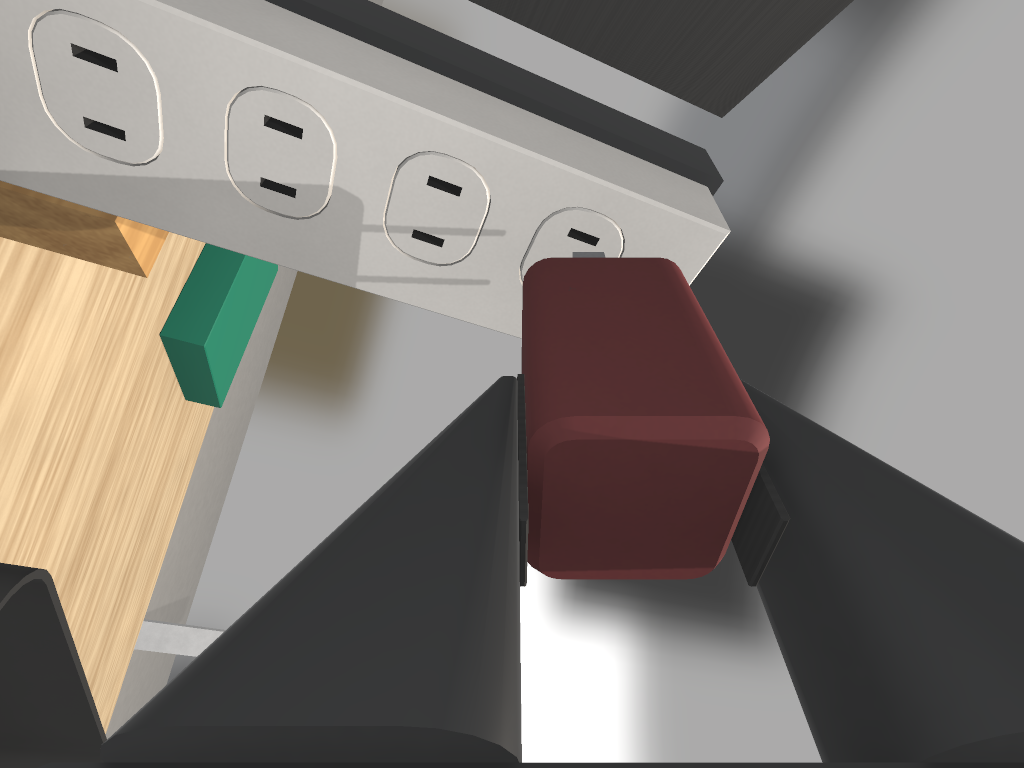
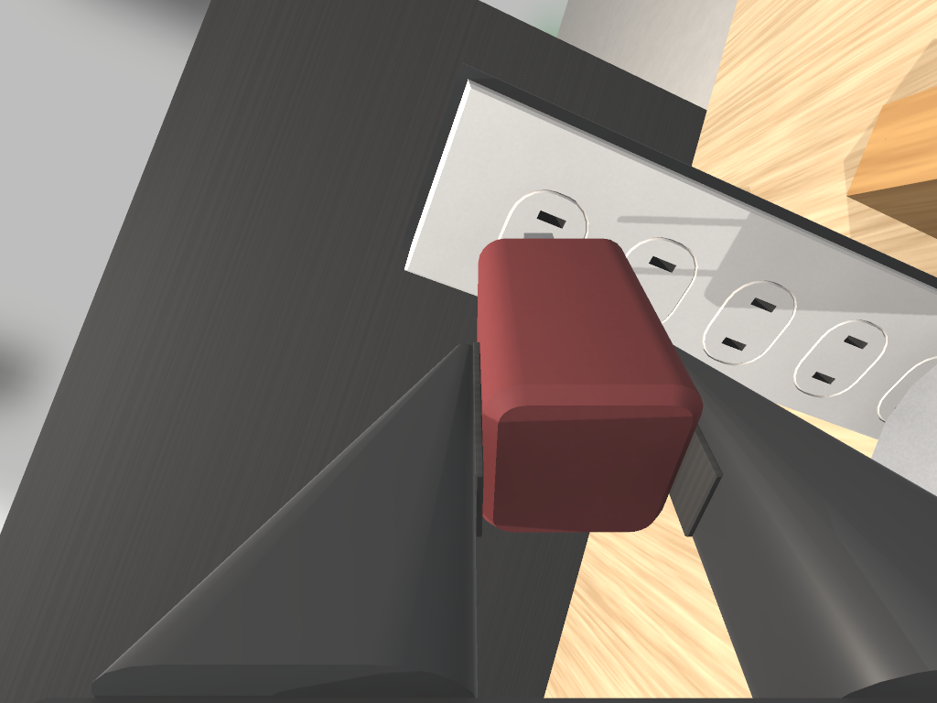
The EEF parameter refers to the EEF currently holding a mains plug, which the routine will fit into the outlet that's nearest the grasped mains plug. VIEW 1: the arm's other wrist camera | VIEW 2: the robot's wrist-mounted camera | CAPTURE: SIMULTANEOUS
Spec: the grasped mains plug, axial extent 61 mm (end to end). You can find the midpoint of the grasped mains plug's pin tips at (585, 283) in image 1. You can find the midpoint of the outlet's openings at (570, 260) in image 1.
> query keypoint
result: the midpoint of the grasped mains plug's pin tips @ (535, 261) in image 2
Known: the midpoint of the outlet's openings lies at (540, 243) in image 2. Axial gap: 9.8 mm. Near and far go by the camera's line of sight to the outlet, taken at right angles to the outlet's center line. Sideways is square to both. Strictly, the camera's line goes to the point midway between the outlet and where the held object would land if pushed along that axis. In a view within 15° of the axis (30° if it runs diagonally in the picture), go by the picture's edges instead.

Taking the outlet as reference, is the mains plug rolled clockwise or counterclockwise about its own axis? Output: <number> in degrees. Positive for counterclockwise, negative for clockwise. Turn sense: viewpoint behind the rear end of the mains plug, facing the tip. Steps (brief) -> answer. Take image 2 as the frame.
Across its tip, its midline runs from (521, 261) to (548, 261)
Matched to the outlet, that would run from (522, 256) to (547, 265)
So it's rolled about 21° counterclockwise
So: 21

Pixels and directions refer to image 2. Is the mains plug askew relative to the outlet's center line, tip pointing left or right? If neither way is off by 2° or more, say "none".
right

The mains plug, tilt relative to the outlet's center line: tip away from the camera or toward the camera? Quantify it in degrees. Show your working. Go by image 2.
Tip at (535, 261)
50 mm back along its center line: (570, 418)
If it were straight, that would be at (578, 383)
The difference has a component of 32.2 px away from the camera
At about 5.42 px/mm, that's 32.2 / 5.42 = 5.9 mm
Its rear end leans asin(5.9 / 50) = 7° that way, so its tip points toward the camera
So: toward, 7°
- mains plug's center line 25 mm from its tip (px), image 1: (600, 350)
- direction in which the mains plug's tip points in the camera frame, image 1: [0.00, -0.62, 0.79]
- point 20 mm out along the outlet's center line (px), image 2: (552, 273)
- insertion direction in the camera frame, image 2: [-0.01, -0.51, 0.86]
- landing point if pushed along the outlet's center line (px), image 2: (530, 247)
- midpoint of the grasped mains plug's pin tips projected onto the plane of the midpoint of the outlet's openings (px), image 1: (581, 257)
